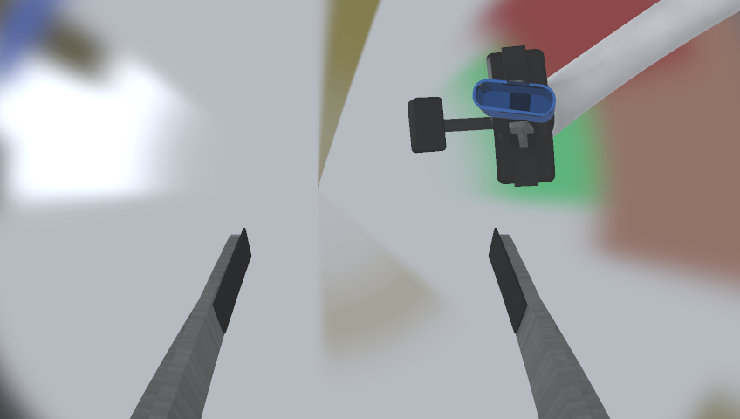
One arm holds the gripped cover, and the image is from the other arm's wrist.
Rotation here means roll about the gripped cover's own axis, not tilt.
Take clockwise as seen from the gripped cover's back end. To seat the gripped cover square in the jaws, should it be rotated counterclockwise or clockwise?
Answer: Clockwise
